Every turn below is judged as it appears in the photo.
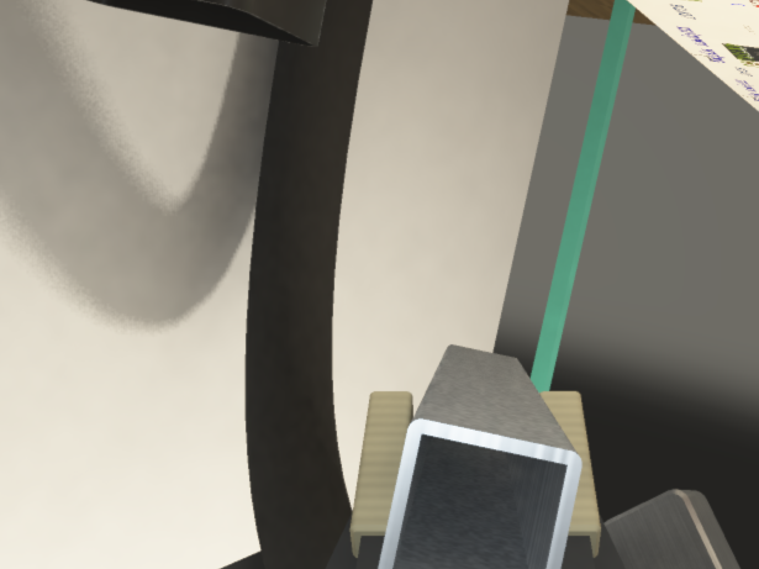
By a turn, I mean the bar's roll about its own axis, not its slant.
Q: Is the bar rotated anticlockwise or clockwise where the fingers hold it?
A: Clockwise
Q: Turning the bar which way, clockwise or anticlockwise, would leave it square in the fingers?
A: Anticlockwise
